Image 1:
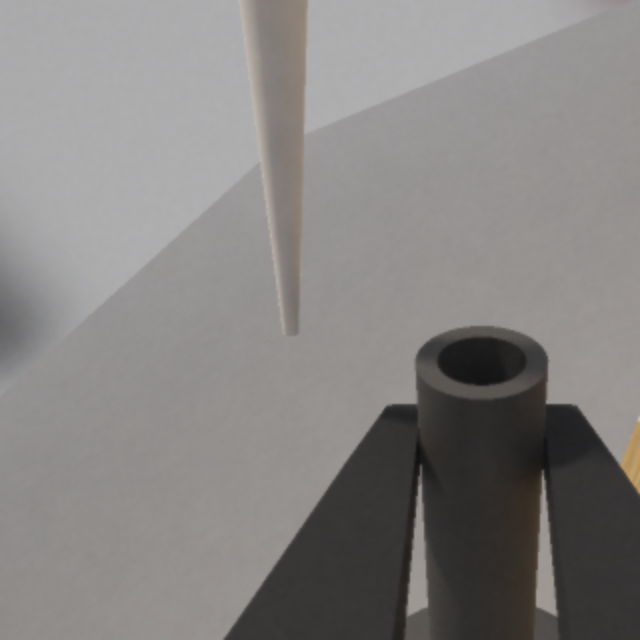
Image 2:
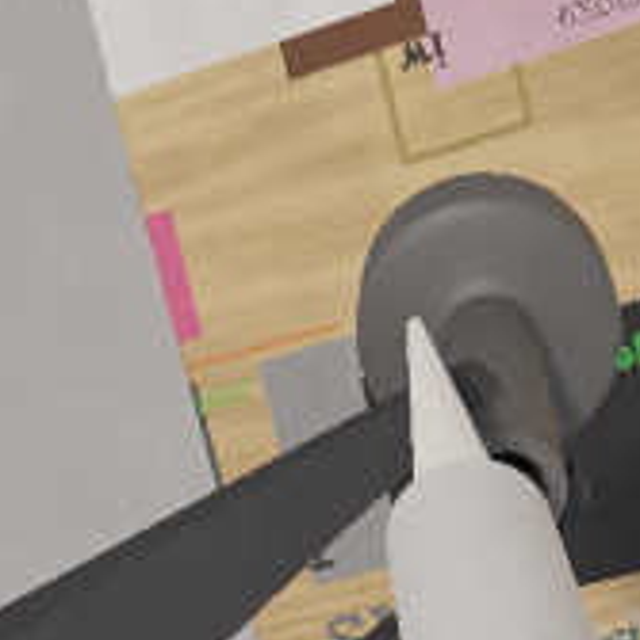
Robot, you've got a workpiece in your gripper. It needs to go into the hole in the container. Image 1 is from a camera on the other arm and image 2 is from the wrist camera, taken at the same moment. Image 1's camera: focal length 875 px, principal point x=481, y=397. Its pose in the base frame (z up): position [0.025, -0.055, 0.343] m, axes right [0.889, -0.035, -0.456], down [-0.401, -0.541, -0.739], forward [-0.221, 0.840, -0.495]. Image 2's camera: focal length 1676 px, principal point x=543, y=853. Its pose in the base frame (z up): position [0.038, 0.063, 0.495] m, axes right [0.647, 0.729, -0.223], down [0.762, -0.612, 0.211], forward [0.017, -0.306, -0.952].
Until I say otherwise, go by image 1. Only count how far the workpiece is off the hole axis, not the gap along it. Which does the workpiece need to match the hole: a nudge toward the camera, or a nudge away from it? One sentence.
It needs a nudge toward the camera.
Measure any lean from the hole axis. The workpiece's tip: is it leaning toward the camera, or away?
toward
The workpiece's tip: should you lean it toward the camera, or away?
away
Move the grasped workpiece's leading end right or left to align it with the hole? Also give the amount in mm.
20.4 mm right
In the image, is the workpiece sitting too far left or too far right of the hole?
Left
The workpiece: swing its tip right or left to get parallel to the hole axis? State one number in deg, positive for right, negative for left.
4
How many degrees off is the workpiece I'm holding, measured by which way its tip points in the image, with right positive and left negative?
-4°
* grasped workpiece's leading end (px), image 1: x=291, y=332
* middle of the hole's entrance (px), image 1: x=481, y=360
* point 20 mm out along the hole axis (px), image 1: x=481, y=180
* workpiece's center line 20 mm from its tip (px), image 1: x=281, y=155
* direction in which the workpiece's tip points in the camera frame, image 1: [-0.07, 0.84, 0.54]
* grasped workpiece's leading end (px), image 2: x=415, y=325
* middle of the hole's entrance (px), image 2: x=506, y=490
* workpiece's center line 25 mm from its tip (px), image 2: x=436, y=407
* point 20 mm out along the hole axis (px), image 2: x=514, y=561
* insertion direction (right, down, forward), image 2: [-0.06, -0.56, 0.82]
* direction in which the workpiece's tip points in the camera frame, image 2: [-0.14, -0.58, 0.81]
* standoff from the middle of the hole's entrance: 0.2 mm
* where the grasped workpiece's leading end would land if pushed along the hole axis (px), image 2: x=415, y=325
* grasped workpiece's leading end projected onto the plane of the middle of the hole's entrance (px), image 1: x=291, y=334
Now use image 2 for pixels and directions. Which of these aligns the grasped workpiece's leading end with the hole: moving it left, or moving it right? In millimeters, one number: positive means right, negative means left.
9.3
